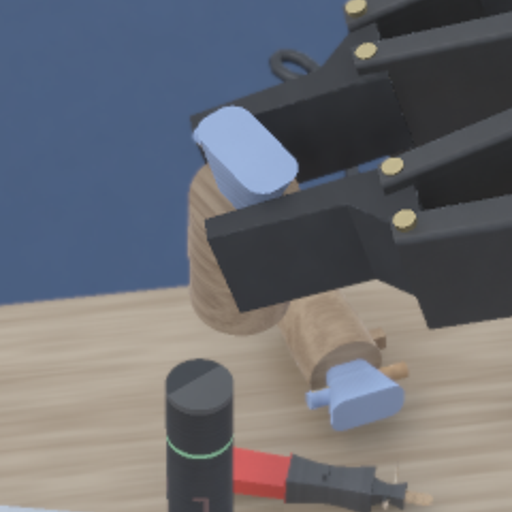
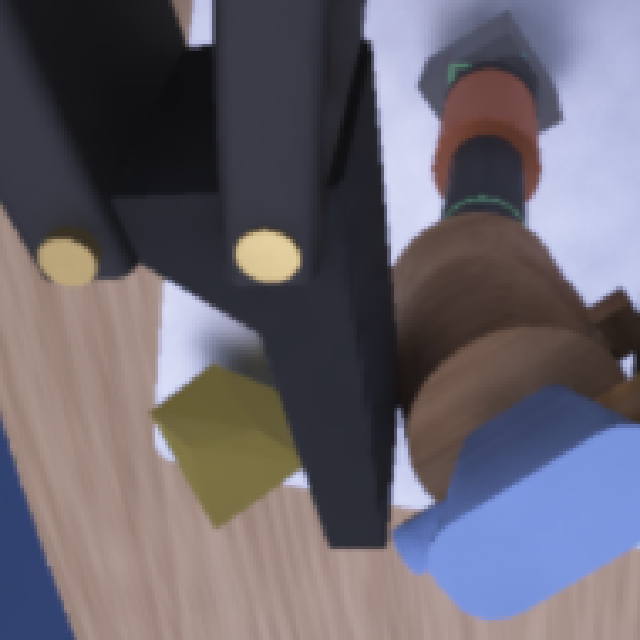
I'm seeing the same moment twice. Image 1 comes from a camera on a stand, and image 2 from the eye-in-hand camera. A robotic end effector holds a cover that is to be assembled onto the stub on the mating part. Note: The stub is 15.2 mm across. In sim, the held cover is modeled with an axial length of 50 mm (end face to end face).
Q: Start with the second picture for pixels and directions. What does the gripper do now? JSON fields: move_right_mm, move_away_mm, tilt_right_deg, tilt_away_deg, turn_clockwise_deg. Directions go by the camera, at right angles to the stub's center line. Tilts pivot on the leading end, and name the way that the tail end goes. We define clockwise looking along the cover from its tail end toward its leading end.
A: {"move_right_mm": 0.9, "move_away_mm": 8.9, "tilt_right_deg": -10, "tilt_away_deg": 1, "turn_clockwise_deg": 0}
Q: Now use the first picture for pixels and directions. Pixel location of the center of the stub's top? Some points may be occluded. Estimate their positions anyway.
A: (199, 384)
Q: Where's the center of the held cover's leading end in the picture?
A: (240, 293)
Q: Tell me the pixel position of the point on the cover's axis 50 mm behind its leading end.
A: (247, 149)
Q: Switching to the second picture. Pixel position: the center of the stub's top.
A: (481, 277)
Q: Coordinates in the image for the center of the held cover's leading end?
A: (473, 294)
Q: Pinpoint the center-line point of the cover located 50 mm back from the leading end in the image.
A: (558, 527)
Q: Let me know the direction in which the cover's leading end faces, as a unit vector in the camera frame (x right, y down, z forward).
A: [-0.17, -0.52, 0.84]
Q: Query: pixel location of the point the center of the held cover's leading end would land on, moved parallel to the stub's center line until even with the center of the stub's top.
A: (478, 222)
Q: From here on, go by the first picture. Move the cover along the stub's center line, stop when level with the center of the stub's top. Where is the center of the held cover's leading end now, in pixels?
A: (239, 379)
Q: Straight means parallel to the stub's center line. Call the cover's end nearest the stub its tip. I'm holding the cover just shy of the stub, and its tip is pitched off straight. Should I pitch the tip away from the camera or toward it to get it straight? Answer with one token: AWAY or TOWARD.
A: TOWARD
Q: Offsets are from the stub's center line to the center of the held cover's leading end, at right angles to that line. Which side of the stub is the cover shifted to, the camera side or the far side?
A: The far side, 1 mm.
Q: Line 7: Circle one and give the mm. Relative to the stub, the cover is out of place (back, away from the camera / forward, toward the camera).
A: Back, away from the camera, 1 mm
